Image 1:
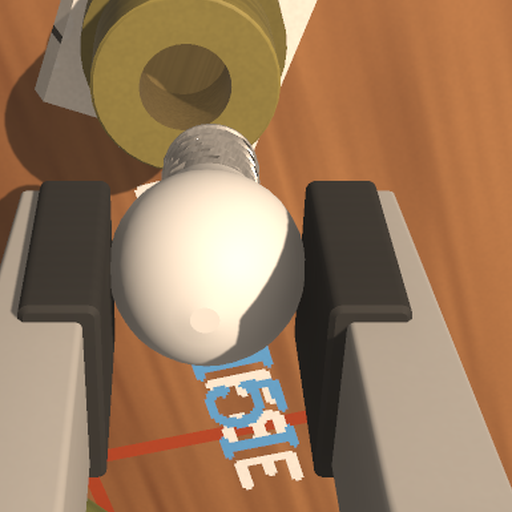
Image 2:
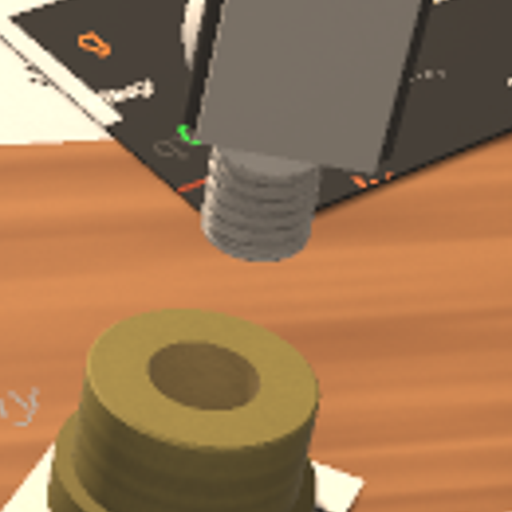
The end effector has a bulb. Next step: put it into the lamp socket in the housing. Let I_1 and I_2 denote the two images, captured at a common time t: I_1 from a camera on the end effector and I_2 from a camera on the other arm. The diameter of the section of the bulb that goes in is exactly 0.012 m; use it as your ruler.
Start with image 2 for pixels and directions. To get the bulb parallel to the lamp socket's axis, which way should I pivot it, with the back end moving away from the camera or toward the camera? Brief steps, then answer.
If it were straight, the bulb would be seen about 57° from end-on
It's seen about 54° from end-on
Its back end leans 57 - 54 = 3° toward the camera, so its leading end points away from the camera
Answer: away
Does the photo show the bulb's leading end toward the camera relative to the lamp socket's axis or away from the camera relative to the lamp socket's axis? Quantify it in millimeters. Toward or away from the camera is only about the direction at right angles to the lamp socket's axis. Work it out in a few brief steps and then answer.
Image 2: leading end at (254, 231), lamp socket at (204, 375)
Image 1: leading end at (210, 165), lamp socket at (185, 88)
Let g be the gap along the axis, d the offset away from image 2's camera, and s the offset to the right in image 2
s ≈ 2.3 mm
In image 2 it looks 16.2 mm out along the axis: 0.81 g + 0.59 d = 16.2
In image 1 it looks 2.7 mm across the axis (right is positive): 0.99 d - 0.12 s = 2.7
Solving: g = 17.8 mm, d = 3.0 mm
Answer: away, 3.0 mm
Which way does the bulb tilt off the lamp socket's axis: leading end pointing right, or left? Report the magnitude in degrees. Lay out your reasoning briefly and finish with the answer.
Leading end at (254, 231)
10 mm back along its center line: (267, 155)
If it were straight, that would be at (271, 153)
The difference has a component of 3.4 px left
At about 9.59 px/mm, that's 3.4 / 9.59 = 0.4 mm
Its back end leans asin(0.4 / 10) = 2° that way, so its leading end points right
Answer: right, 2°
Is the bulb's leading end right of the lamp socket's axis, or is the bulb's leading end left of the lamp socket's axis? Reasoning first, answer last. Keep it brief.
Leading end at (254, 231), lamp socket at (204, 375)
Gap along the axis ≈ 17.9 mm
Pushed straight in, it lands at (227, 364)
Its miss has a component of 20.7 px right
Scale that way ≈ 9.11 px/mm
Offset = 20.7 / 9.11 = 2.3 mm
Answer: right
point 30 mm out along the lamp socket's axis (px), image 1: (190, 195)
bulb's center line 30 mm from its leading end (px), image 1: (206, 291)
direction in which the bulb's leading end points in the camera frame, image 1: [0.05, -0.53, 0.84]
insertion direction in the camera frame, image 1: [-0.01, -0.57, 0.82]
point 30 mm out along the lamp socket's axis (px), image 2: (249, 146)
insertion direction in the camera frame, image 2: [-0.14, 0.78, 0.61]
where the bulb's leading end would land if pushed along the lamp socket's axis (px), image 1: (206, 104)
